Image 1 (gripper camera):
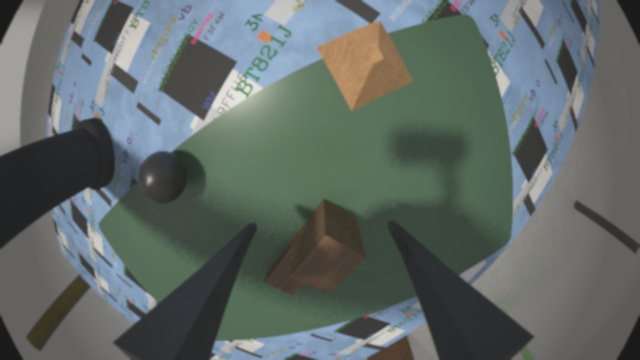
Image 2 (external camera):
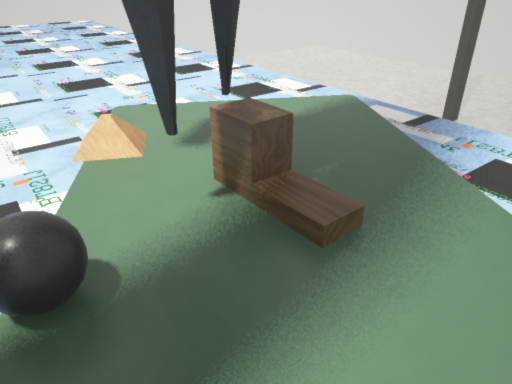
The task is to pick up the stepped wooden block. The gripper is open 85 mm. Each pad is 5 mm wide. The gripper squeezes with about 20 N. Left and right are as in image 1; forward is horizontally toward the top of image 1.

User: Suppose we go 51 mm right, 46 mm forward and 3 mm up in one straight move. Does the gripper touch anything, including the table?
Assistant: No
